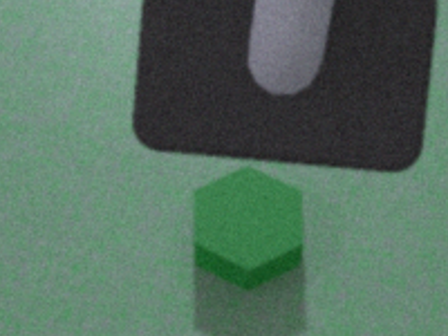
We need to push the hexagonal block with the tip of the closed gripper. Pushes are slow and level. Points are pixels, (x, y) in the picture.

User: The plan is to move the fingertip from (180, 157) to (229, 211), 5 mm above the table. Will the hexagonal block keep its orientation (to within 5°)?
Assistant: Yes
